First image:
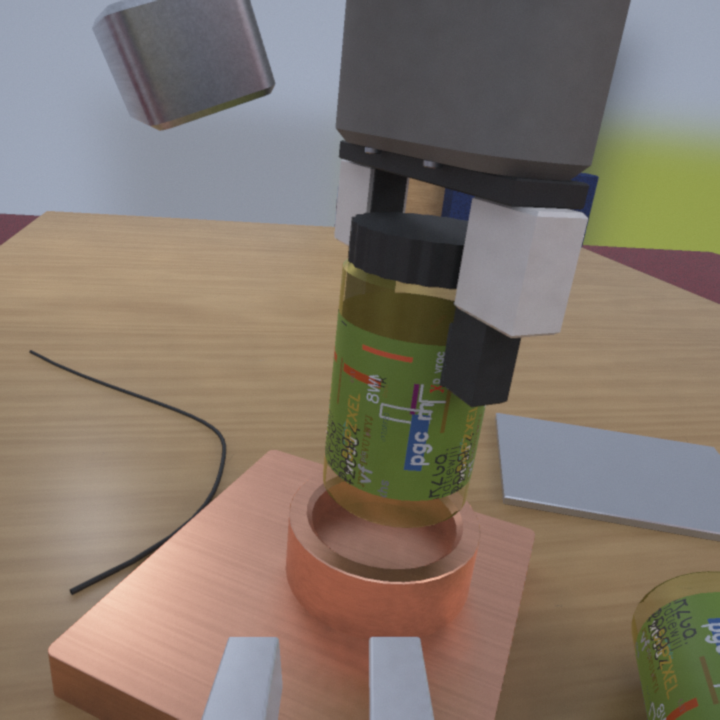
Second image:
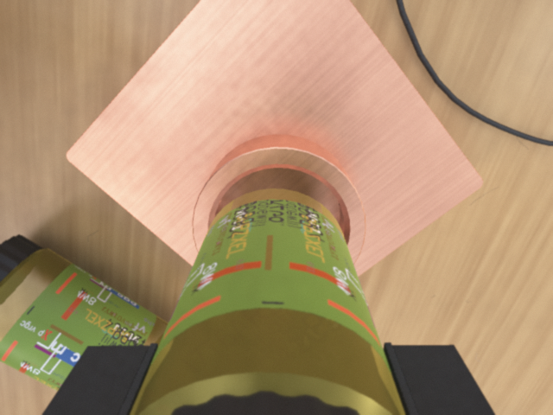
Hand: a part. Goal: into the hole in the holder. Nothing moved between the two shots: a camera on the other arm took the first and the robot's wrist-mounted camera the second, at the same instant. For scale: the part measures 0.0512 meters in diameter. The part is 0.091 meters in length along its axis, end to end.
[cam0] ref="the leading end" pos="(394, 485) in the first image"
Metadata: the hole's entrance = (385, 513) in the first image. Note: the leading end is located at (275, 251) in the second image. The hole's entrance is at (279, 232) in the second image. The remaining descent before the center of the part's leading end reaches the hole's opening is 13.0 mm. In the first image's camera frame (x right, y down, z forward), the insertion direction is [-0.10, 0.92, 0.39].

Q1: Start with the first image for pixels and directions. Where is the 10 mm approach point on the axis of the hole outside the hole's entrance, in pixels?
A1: (388, 490)
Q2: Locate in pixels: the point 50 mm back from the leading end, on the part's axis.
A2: (413, 355)
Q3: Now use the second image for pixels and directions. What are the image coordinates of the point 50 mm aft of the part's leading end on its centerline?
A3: (271, 358)
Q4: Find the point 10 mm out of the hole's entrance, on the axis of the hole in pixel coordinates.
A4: (278, 244)
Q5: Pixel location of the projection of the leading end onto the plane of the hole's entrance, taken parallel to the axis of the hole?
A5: (275, 235)
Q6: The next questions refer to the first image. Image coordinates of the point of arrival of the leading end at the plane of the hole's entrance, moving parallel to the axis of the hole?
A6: (389, 515)
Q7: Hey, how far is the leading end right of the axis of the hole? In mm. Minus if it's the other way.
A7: 2
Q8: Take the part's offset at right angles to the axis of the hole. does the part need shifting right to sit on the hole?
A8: no
